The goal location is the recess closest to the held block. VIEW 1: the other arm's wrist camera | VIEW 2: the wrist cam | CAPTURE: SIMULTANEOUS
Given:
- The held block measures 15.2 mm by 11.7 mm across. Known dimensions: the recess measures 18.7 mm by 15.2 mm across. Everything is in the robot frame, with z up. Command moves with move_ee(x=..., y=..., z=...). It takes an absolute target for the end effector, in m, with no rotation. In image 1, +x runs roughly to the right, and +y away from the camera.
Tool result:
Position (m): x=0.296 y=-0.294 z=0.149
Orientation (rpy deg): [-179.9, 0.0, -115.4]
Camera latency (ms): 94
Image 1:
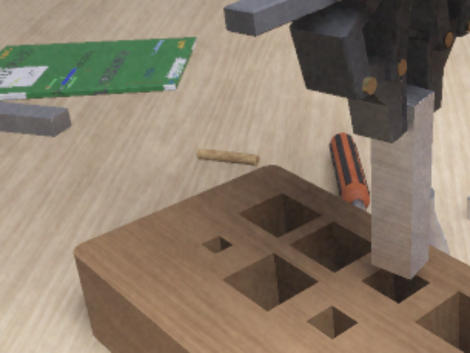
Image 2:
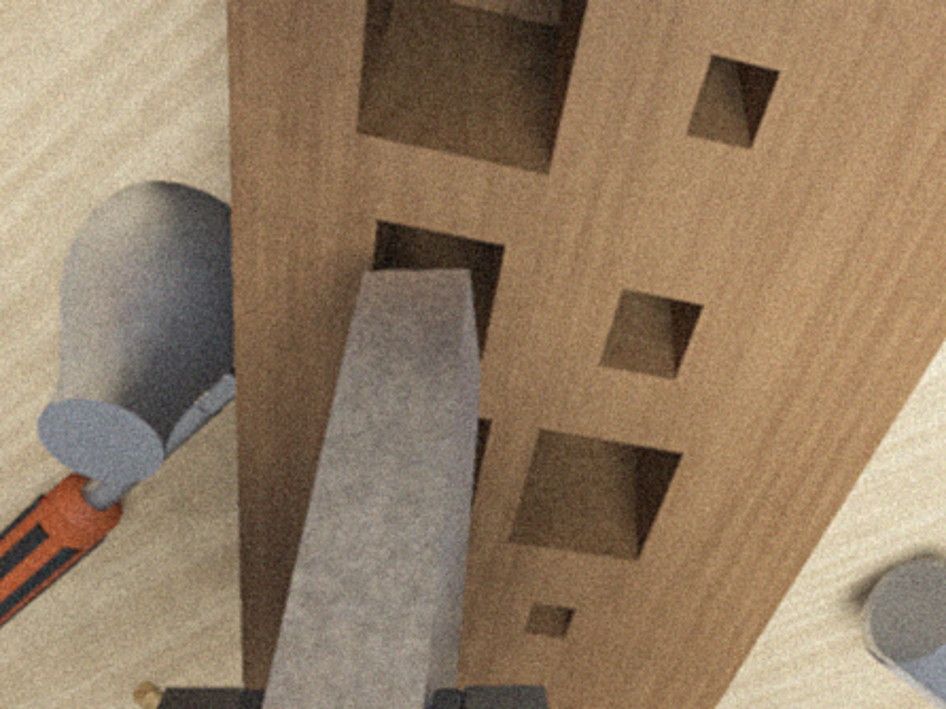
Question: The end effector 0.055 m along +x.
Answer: move_ee(x=0.351, y=-0.294, z=0.149)
